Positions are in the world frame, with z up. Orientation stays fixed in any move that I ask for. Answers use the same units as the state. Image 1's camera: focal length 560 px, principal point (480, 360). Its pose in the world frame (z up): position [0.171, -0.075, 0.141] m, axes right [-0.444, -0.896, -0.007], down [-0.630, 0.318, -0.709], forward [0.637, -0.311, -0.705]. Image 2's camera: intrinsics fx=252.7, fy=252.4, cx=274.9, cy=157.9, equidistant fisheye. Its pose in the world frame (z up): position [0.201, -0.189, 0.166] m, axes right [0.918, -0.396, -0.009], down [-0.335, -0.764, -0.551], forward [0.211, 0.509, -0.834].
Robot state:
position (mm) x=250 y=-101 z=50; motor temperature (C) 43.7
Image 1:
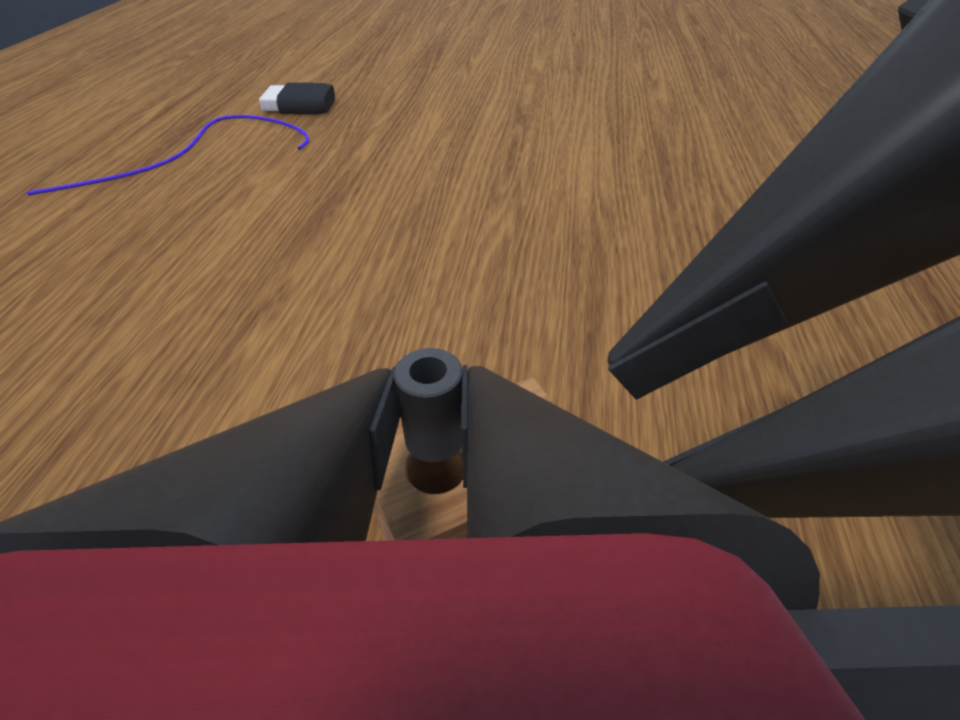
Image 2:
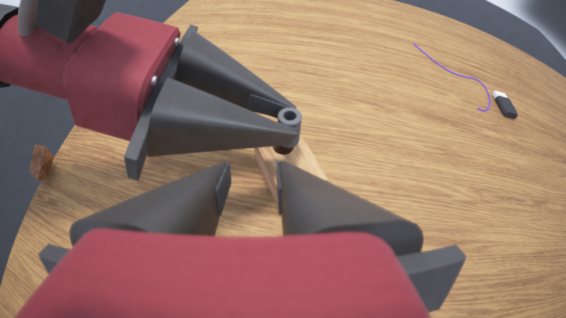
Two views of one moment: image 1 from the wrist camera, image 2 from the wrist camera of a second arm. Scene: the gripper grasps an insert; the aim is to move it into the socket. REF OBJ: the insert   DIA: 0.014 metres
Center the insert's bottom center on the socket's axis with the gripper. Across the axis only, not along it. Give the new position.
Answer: x=247 y=-100 z=50
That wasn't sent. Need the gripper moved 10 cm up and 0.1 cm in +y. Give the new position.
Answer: x=250 y=-100 z=150
